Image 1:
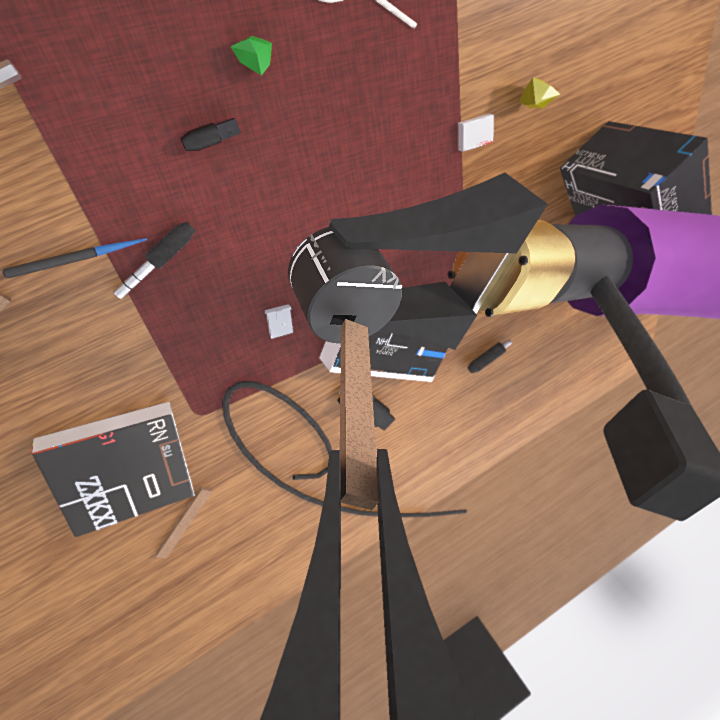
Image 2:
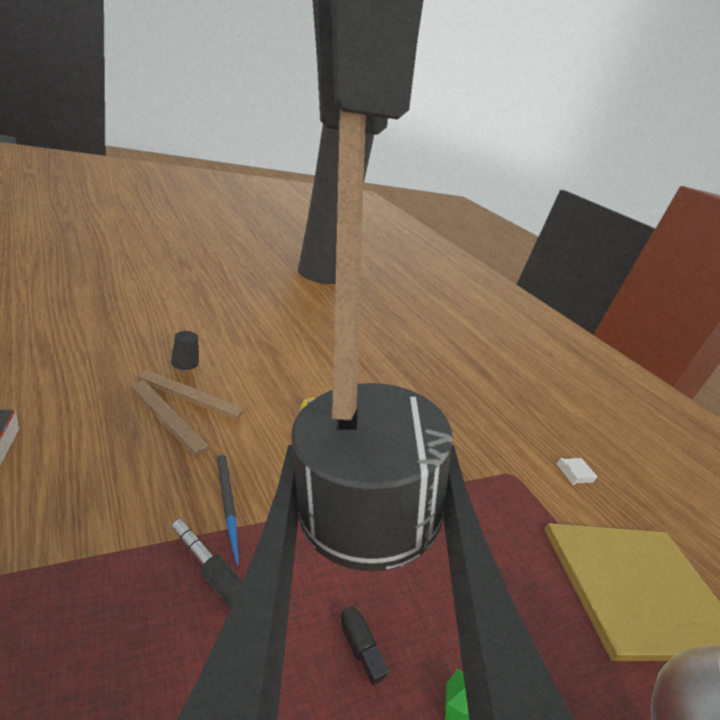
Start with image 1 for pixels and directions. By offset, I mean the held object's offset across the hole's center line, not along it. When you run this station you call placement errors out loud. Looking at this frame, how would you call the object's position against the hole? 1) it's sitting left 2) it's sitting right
2
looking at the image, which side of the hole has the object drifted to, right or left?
right
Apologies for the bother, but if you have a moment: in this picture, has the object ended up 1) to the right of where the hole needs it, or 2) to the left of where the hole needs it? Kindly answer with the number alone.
1
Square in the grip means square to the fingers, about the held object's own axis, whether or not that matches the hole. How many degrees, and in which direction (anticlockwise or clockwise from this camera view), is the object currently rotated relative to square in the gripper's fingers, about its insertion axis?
26°, clockwise
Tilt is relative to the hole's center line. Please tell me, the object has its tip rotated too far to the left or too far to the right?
Too far to the right.
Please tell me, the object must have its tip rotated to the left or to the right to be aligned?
To the left.
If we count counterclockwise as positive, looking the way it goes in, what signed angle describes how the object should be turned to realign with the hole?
7°
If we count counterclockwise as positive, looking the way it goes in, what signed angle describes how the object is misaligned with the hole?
-7°
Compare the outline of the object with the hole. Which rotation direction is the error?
Clockwise
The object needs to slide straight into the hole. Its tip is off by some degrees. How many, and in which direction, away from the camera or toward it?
15 degrees, away from the camera.
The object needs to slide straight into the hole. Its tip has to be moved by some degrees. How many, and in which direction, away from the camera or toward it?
15 degrees, toward the camera.
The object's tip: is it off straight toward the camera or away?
Away, by 15°.
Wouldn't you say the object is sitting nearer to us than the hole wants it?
No
